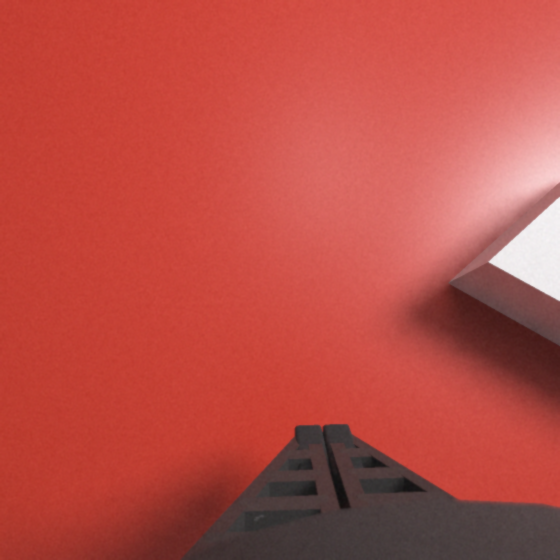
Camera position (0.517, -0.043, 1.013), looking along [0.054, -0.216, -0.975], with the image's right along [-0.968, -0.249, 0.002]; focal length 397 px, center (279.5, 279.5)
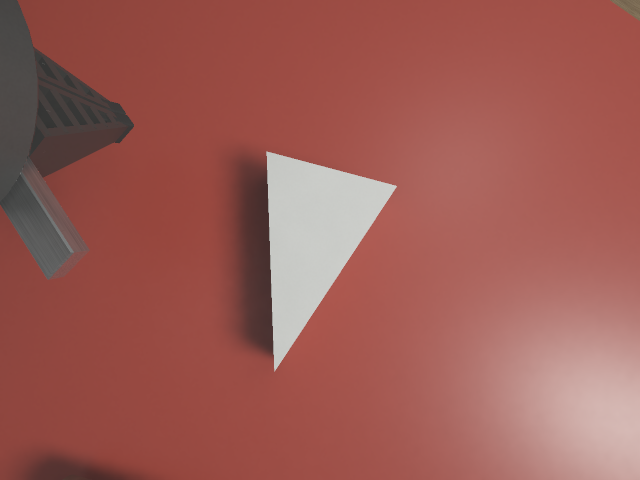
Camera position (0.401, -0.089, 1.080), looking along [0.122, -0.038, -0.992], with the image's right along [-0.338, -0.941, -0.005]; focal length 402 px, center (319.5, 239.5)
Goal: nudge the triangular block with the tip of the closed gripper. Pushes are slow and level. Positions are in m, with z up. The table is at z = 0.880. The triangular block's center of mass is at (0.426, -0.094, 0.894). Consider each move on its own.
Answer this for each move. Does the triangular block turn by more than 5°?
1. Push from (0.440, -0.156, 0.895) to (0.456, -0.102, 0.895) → Yes
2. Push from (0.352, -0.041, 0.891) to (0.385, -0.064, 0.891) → No
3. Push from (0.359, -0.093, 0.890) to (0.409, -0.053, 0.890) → Yes
